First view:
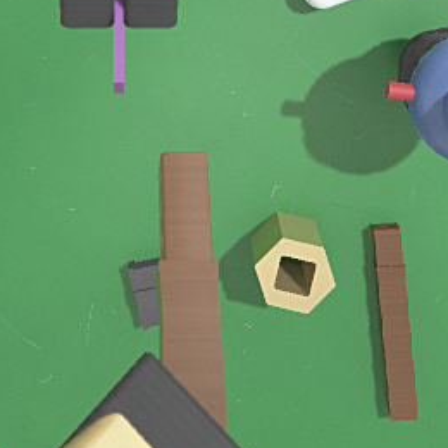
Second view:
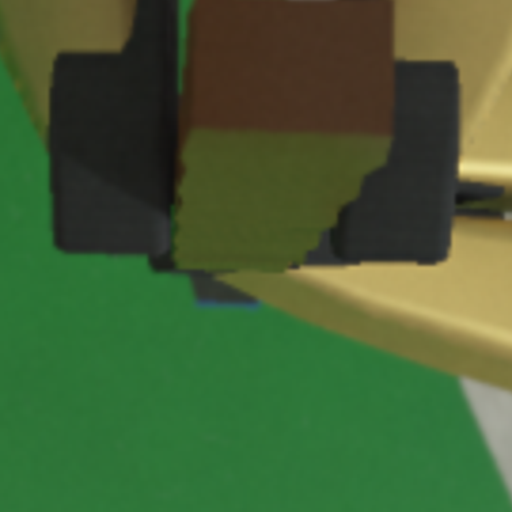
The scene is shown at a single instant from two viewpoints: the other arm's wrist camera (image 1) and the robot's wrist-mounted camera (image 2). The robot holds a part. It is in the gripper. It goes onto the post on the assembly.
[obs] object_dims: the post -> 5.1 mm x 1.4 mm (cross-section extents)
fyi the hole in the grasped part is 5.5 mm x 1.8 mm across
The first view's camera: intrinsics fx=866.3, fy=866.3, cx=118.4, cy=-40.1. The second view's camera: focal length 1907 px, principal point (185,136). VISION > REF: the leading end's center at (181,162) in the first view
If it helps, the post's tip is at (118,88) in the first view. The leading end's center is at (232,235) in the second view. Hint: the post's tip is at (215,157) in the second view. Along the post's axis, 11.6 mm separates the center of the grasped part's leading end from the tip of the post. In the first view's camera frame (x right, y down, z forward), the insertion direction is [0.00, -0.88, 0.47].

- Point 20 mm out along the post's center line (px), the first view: (118,227)
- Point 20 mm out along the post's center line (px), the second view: (212,121)
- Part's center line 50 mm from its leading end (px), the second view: (264,146)
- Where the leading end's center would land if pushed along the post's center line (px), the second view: (233,250)
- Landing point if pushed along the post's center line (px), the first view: (179,84)
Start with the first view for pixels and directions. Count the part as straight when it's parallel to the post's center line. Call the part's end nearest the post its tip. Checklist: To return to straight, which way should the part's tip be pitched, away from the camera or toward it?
The tip should be pitched 3° toward the camera.
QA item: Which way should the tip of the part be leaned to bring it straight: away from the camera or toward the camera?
The tip should be leaned 3° toward the camera.
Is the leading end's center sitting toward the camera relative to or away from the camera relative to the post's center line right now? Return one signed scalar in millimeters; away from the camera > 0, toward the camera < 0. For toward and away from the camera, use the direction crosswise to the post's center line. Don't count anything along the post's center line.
-1.6
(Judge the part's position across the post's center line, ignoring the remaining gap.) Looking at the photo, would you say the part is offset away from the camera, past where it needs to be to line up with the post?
No
